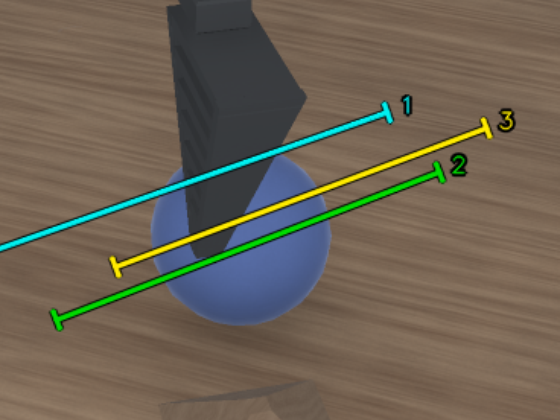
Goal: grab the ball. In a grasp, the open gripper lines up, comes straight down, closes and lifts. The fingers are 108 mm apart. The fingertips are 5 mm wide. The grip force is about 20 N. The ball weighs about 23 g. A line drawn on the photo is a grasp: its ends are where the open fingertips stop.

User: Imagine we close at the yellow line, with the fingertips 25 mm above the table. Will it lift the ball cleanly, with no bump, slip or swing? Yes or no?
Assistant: Yes
